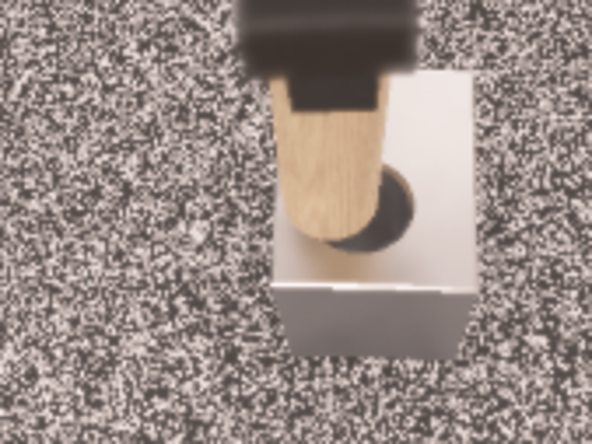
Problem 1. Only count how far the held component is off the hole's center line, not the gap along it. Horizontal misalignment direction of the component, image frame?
left
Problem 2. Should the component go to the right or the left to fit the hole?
It should go to the right.
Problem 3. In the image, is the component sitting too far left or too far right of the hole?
Left
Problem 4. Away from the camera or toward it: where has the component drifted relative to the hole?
Away from it
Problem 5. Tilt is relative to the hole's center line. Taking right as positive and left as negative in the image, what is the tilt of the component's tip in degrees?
-2°
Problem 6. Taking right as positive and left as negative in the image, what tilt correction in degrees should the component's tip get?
2°
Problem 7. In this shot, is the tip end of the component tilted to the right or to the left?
It's tilted to the left.
